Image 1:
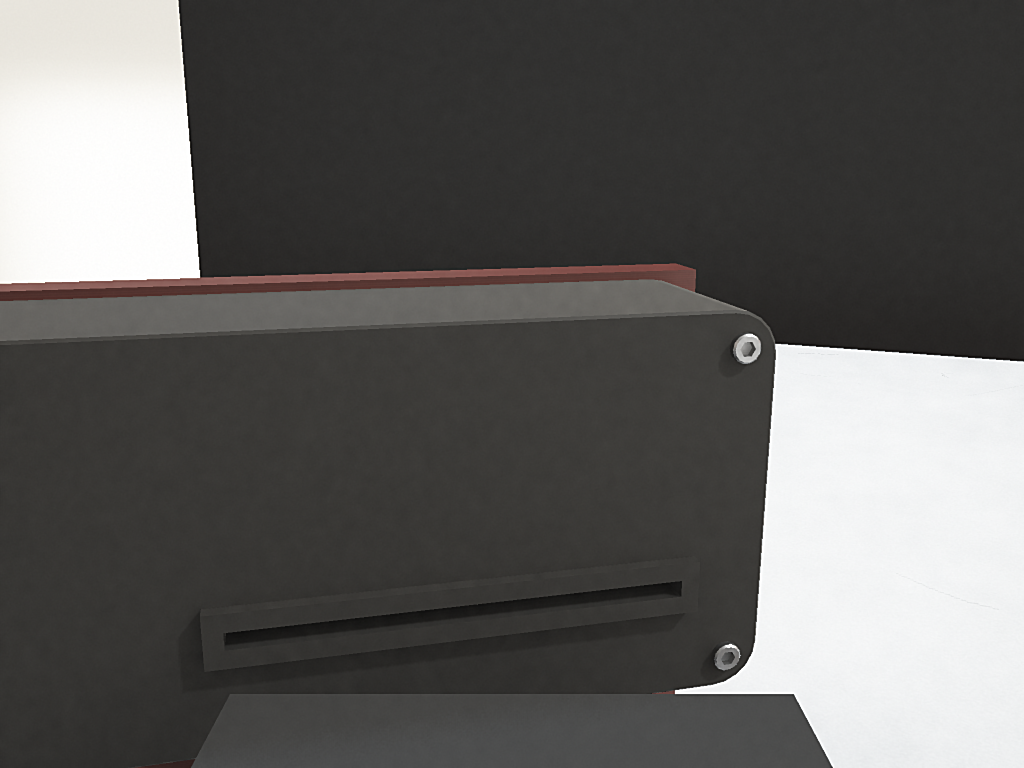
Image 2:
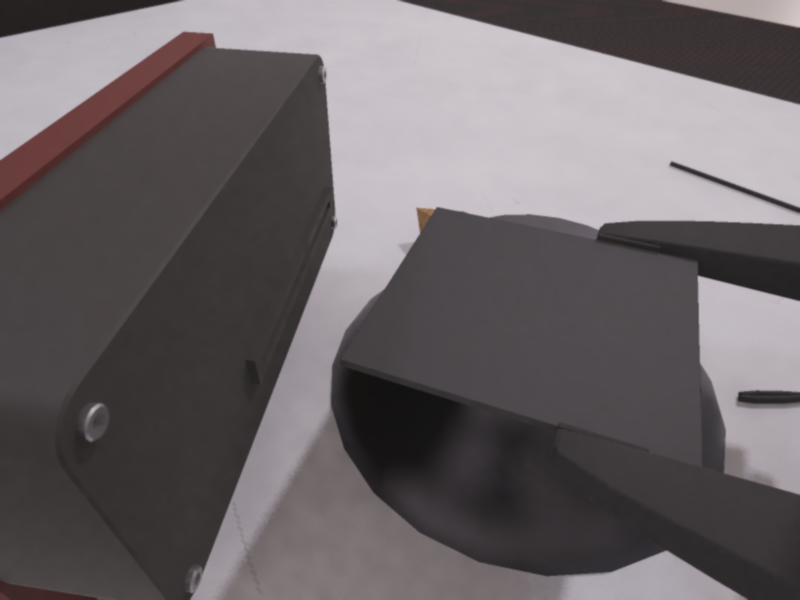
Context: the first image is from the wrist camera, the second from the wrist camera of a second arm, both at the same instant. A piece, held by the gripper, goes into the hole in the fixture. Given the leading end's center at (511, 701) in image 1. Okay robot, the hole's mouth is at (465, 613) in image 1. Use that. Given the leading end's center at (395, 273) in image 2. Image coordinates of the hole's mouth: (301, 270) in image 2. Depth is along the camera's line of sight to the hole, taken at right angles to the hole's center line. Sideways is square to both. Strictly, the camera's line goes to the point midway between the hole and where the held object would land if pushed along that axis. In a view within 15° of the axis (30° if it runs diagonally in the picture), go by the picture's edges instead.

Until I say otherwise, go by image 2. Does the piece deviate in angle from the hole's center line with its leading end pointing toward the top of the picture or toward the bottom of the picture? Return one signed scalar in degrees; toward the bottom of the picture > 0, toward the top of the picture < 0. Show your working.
Leading end at (395, 273)
50 mm back along its center line: (594, 323)
If it were straight, that would be at (592, 293)
The difference has a component of 28.8 px toward the bottom of the picture
At about 4.12 px/mm, that's 28.8 / 4.12 = 7.0 mm
Its tail end leans asin(7.0 / 50) = 8° that way, so its leading end points toward the top of the picture
=> -8
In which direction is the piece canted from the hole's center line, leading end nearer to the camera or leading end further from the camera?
further
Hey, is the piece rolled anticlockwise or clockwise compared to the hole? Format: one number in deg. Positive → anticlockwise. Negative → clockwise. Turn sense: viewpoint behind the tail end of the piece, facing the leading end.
0
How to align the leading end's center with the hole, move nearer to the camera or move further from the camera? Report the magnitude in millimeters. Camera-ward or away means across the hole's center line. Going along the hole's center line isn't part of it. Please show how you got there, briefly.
Image 2: leading end at (395, 273), hole at (301, 270)
Image 1: leading end at (511, 701), hole at (465, 613)
Let g be the gap along the axis, d the offset away from image 2's camera, and s the offset downward in image 2
s ≈ -1.5 mm
In image 2 it looks 24.0 mm out along the axis: 0.96 g + 0.27 d = 24.0
In image 1 it looks 11.2 mm out along the axis: 0.5 g + 0.76 d + 0.43 s = 11.2
Solving: g = 25.3 mm, d = -1.1 mm
=> 1.1 mm further
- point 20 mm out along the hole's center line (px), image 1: (498, 690)
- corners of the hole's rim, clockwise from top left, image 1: (225, 633), (680, 581), (679, 596), (226, 650)
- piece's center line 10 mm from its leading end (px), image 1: (511, 753)
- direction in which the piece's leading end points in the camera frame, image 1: [0.00, -0.22, 0.97]
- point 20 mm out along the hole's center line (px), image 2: (376, 277)
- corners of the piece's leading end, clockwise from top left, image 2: (435, 207), (435, 213), (341, 363), (340, 356)
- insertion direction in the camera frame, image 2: [-0.99, -0.10, 0.09]
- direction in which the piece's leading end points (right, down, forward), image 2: [-0.93, -0.25, 0.28]
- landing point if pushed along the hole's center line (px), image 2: (301, 264)
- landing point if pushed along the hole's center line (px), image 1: (468, 602)
